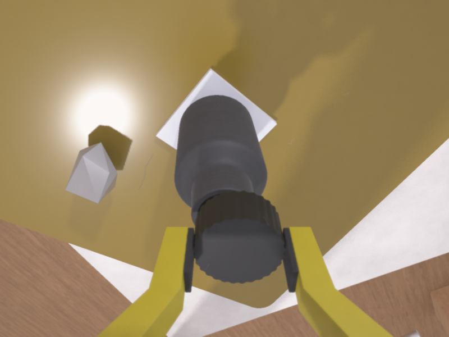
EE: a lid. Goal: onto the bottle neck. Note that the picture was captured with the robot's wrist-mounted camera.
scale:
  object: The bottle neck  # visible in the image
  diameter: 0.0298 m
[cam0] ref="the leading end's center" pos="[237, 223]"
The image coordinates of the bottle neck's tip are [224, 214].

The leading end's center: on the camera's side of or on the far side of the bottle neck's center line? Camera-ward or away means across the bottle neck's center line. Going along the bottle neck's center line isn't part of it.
Camera's side
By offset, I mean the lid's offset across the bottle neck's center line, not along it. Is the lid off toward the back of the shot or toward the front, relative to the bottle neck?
Toward the front
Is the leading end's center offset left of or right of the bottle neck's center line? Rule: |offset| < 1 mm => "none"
Right
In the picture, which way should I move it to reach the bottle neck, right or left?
left
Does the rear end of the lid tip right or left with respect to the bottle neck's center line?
Left
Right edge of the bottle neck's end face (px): [256, 211]
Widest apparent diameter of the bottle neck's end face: 63 px
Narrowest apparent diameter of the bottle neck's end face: 48 px
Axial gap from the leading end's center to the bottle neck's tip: 8 mm
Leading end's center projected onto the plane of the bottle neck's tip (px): [235, 211]
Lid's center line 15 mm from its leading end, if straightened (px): [241, 250]
